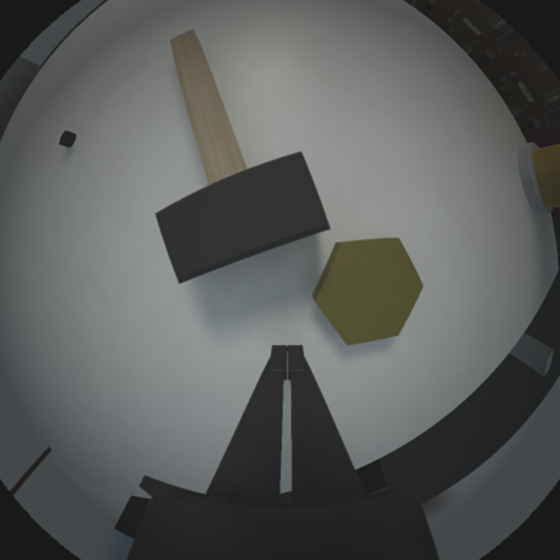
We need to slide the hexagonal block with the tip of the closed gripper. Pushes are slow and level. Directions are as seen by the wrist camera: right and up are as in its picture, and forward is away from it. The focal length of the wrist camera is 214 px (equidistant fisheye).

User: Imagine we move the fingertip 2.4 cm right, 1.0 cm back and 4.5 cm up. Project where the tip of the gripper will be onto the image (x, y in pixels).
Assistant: (326, 284)

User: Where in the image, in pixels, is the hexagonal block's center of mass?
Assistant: (370, 290)

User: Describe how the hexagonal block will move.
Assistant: It slides, and turns clockwise by about 25° (seen from above).
